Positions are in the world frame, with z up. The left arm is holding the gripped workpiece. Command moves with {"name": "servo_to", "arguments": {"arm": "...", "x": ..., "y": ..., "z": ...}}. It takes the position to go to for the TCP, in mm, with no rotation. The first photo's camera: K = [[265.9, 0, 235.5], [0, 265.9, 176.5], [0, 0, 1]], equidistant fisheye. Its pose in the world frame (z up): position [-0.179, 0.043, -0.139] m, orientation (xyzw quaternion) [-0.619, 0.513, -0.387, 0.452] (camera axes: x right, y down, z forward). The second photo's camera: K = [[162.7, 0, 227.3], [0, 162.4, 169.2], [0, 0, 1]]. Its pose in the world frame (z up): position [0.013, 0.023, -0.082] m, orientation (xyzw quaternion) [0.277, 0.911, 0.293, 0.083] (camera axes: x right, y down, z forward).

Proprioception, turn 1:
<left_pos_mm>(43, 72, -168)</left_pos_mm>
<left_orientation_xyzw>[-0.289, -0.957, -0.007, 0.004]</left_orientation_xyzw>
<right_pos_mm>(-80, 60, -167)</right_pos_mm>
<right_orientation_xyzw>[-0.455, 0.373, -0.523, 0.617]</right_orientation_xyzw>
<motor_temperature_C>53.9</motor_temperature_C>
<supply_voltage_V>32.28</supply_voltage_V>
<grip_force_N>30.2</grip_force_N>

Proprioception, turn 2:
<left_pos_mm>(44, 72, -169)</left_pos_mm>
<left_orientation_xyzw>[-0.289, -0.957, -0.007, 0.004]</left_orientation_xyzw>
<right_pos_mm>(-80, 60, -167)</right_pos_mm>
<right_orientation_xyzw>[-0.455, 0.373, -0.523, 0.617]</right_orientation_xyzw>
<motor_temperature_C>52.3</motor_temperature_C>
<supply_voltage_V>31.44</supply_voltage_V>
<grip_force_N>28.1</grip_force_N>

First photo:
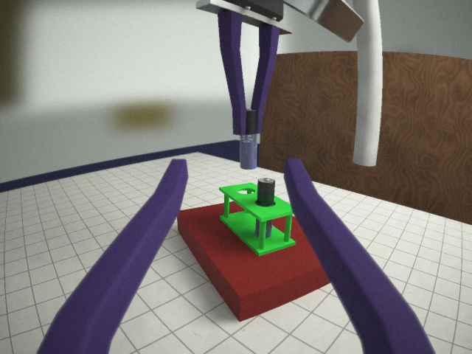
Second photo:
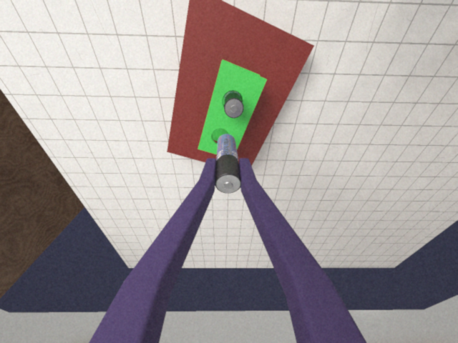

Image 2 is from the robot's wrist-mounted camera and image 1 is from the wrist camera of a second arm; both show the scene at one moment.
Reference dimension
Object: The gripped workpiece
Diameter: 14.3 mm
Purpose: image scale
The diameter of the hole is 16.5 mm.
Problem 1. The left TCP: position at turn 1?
(43, 72, -168)
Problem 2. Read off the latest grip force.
28.1 N
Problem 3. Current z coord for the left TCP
-169 mm
